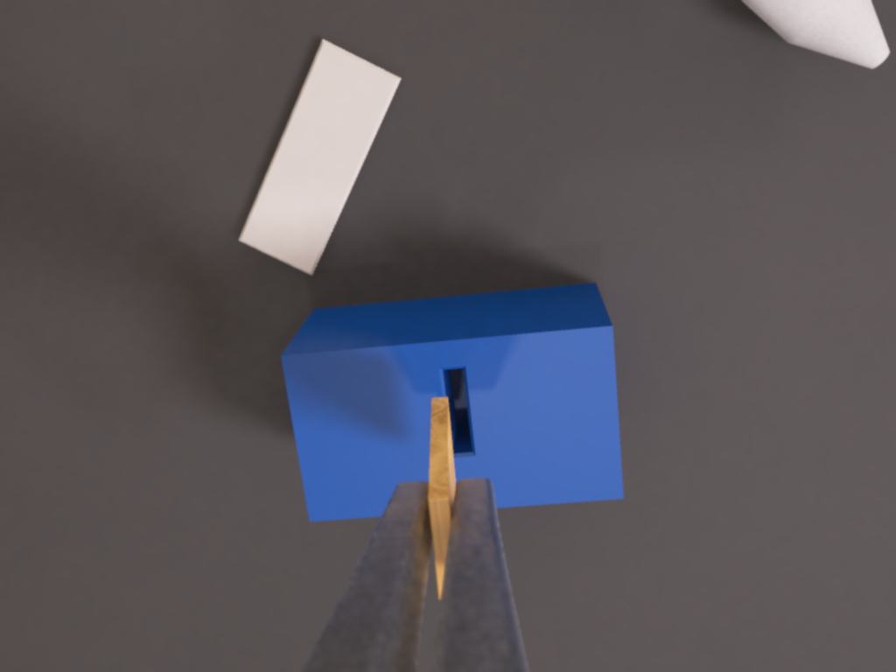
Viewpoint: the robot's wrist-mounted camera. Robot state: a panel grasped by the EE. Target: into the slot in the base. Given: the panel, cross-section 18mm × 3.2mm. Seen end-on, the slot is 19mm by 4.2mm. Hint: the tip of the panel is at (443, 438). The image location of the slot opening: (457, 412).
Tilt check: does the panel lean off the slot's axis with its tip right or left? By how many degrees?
Left, 4 deg
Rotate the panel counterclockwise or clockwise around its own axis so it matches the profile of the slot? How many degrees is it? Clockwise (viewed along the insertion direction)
Counterclockwise, 1 deg
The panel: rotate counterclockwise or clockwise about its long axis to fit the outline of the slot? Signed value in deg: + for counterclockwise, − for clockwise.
1
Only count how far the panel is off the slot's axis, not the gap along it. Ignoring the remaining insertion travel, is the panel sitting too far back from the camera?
Yes.
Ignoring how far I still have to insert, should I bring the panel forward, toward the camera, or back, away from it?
I should bring it forward.
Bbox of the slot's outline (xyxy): [442, 369, 472, 455]
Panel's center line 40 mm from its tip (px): (443, 545)
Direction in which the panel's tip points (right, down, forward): [0.00, -0.32, 0.95]
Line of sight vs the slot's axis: 22 deg
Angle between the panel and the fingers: 4 deg
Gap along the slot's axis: 10.1 mm
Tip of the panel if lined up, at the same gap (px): (455, 431)
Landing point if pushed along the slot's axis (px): (446, 419)
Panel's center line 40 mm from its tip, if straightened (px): (428, 540)
